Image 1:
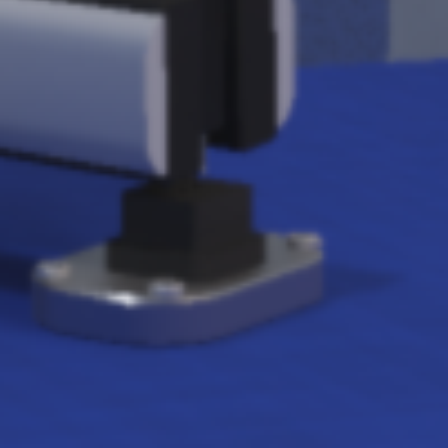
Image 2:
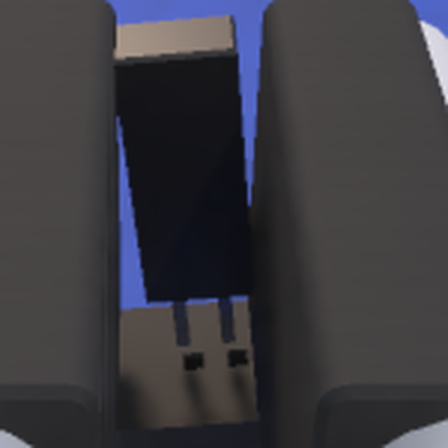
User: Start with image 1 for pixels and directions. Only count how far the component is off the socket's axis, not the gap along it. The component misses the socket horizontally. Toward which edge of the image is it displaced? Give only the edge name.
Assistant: right
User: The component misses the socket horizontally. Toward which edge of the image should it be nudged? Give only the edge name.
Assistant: left
